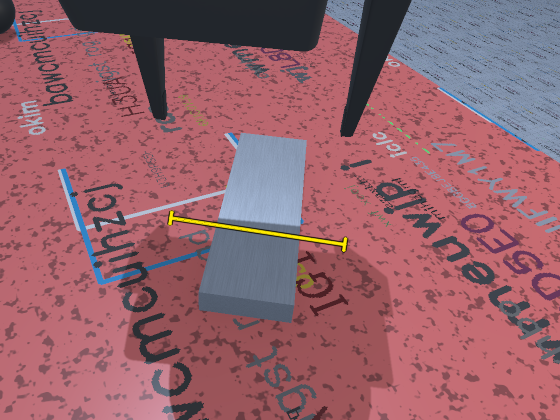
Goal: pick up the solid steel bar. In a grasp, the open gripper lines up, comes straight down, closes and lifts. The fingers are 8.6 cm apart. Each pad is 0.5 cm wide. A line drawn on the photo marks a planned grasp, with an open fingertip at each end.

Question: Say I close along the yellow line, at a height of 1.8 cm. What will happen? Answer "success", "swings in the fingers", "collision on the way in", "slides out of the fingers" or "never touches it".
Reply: never touches it
